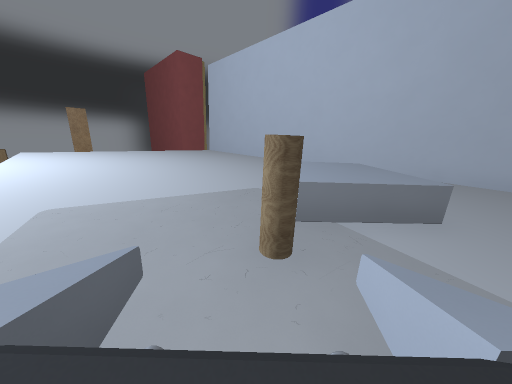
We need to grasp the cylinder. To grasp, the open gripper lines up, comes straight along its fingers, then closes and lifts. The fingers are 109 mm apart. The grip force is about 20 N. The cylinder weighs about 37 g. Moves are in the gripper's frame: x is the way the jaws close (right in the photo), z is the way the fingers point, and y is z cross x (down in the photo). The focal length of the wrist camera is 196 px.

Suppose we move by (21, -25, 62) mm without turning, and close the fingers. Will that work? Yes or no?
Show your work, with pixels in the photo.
Open fingertips: (209, 184) and (350, 190)
Their height above the table: 56 mm
Way in: clear.
The fingers overlap it by 12 mm from their tips.
Width at the pads: 27 mm
Once gripped, the pads press on it about 10° from head-on.
Weight: about 37 g
Center of mass: (279, 197)
The pads can hold that.
Answer: Yes
